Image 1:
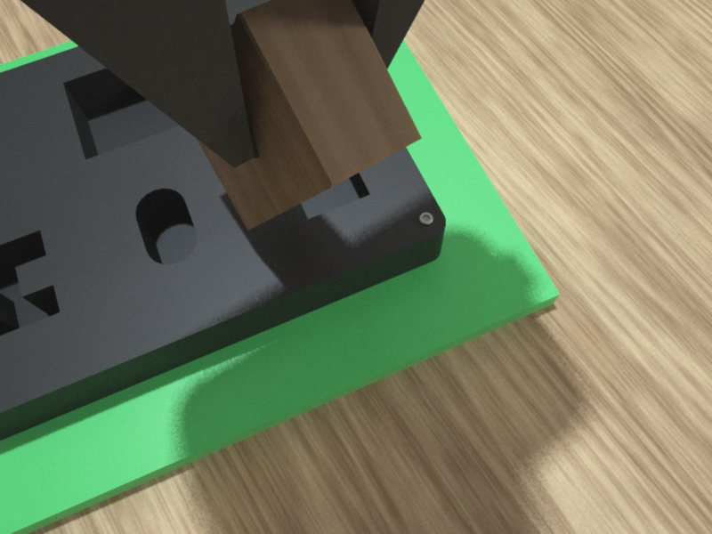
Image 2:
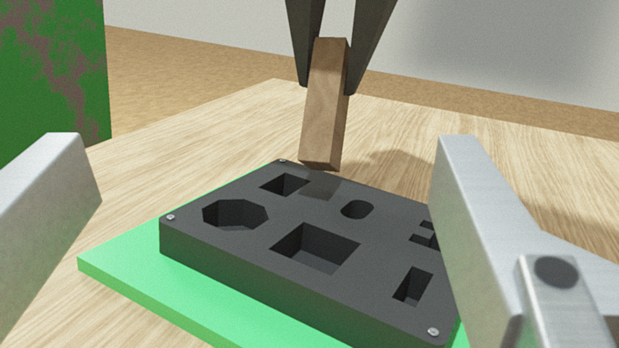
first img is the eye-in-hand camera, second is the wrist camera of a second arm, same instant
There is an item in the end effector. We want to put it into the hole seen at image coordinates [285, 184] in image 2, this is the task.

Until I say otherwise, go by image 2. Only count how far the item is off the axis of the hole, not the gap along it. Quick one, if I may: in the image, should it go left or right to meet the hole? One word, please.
left

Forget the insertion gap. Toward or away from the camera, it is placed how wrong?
Too much toward the camera

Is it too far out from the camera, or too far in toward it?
Too far in toward the camera, 6.6 mm.

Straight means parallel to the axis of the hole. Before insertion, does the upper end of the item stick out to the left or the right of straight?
right

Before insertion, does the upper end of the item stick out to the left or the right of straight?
right

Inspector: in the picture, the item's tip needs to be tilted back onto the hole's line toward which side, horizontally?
Right

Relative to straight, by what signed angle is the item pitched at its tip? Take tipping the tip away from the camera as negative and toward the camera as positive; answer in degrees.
+31.0°

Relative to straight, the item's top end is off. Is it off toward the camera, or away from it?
away
